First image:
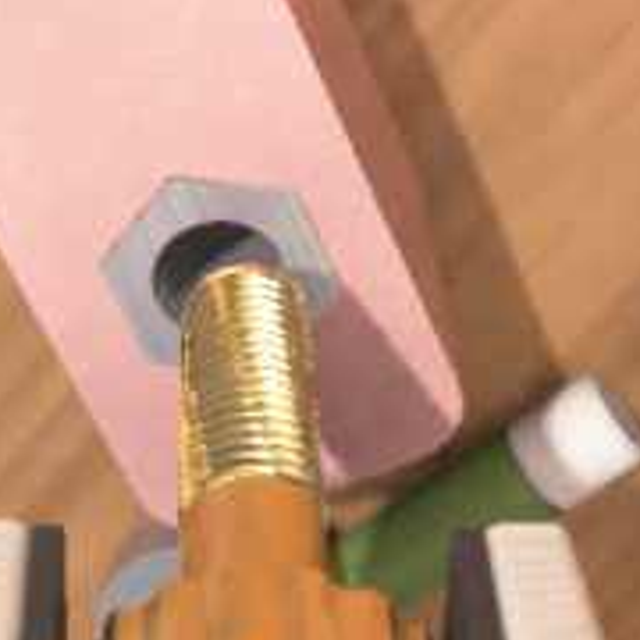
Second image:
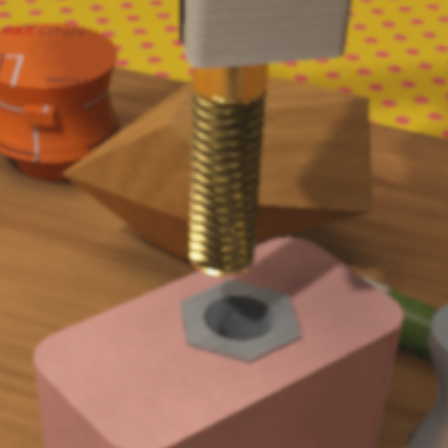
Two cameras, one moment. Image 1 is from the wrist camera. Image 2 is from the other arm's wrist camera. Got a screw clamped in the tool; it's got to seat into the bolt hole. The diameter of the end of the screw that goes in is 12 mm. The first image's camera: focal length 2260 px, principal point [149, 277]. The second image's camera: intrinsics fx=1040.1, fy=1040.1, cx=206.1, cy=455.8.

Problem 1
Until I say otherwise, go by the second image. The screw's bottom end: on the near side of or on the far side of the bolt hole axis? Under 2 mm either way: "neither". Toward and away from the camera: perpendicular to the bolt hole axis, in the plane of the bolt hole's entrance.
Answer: neither
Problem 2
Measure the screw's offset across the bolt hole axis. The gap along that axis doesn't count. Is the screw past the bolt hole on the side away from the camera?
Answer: Yes
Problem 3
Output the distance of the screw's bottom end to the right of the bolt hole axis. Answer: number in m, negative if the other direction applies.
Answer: -0.004
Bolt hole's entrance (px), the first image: [219, 280]
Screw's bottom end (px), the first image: [245, 317]
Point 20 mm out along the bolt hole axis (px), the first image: [223, 394]
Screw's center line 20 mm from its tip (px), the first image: [249, 441]
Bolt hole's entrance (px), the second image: [239, 317]
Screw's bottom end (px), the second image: [221, 258]
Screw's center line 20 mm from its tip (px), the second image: [226, 157]
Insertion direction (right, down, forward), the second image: [-0.03, 0.70, 0.72]
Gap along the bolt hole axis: 0.012 m
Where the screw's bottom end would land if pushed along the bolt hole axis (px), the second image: [218, 313]
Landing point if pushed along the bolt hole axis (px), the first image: [242, 250]
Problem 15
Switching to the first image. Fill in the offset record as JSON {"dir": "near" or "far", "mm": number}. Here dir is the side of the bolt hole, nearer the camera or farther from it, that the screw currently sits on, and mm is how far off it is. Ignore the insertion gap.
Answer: {"dir": "near", "mm": 3}
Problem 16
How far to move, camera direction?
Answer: 3 mm away from the camera.
